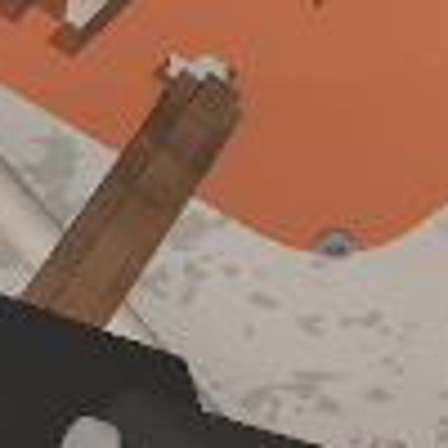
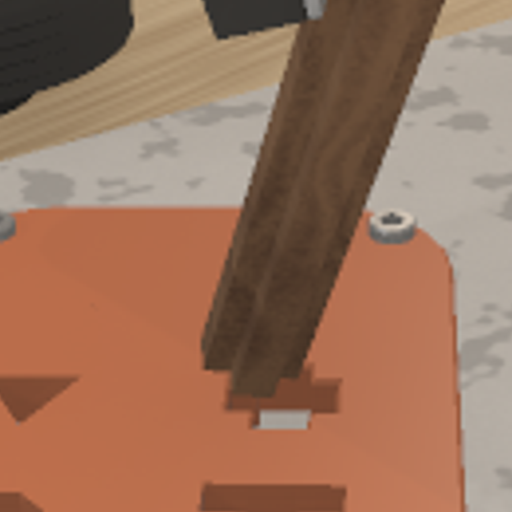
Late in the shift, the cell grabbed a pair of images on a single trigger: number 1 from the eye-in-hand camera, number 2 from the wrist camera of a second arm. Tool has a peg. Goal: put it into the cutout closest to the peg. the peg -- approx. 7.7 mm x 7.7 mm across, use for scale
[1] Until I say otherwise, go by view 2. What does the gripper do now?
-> Tilt the peg's rear end 15 degrees to the left and 16 degrees further from the camera, pivoting on its leading end. Turn it 9 degrees clockwise, as seen from its rear end. Move the peg 2.6 mm to the right. Then push it straight in.
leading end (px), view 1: (208, 97)
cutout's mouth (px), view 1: (195, 87)
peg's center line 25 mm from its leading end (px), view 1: (84, 279)
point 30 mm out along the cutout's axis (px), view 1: (159, 317)
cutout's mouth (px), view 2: (282, 394)
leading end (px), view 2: (249, 359)
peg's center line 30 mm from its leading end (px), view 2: (350, 69)
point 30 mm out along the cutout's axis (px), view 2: (273, 43)
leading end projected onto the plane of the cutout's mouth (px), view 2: (250, 393)
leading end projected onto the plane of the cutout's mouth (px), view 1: (211, 74)
